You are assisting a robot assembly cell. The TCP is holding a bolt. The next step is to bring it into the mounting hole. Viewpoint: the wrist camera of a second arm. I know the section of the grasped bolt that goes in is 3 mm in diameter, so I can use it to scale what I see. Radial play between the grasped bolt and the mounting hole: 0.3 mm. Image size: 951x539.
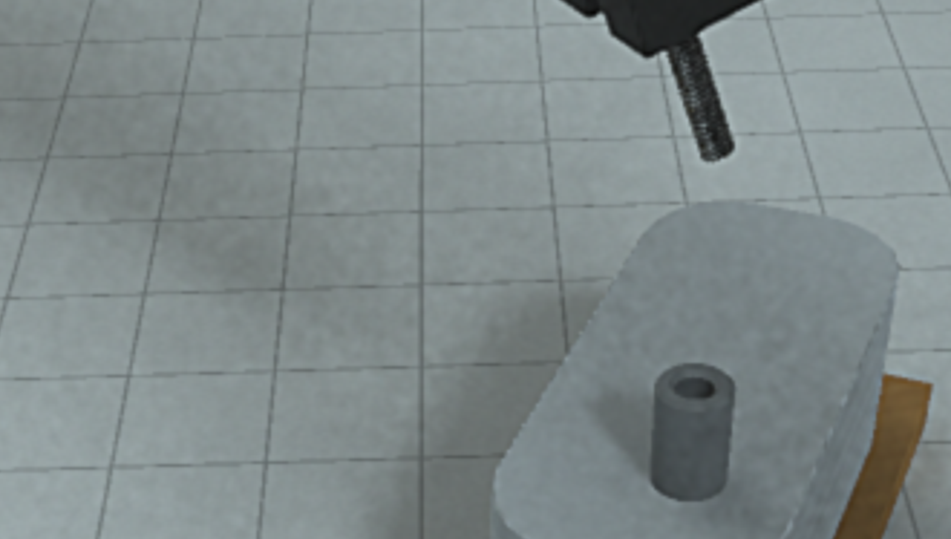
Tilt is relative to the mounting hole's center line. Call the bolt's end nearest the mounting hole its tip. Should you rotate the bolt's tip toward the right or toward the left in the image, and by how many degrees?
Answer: Toward the left, 21°
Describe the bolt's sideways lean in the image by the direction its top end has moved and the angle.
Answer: Left, 21°
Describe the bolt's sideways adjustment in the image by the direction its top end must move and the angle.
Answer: Right, 21°
